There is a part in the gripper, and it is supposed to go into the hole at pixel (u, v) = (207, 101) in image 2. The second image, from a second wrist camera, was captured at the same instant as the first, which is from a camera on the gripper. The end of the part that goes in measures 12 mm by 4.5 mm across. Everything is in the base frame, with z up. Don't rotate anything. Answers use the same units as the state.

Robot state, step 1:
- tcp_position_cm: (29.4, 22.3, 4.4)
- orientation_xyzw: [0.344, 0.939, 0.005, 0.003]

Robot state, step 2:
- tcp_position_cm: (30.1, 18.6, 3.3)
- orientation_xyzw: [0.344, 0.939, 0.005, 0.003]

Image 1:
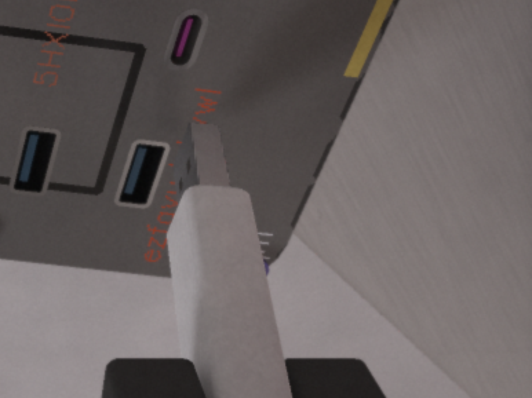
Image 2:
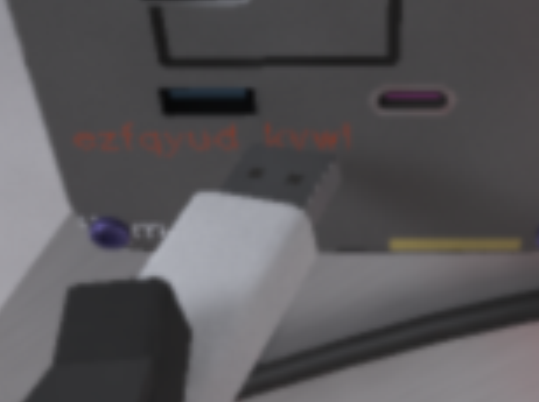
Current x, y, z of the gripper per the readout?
(30.1, 18.6, 3.3)
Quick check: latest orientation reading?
[0.344, 0.939, 0.005, 0.003]
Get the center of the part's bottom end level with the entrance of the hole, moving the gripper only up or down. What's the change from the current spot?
(0.0, 0.0, -0.7)
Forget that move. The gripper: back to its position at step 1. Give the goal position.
(29.4, 22.3, 4.4)
